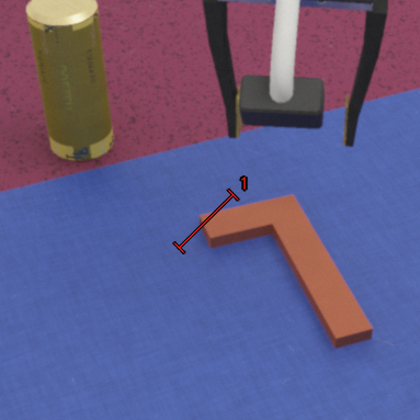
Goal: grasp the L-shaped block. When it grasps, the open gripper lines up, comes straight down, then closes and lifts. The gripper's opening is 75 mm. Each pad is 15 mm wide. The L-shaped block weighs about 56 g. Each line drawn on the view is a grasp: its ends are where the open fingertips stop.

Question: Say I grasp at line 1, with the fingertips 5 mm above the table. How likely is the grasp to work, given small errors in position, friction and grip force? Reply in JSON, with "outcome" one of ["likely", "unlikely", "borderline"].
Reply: {"outcome": "unlikely"}
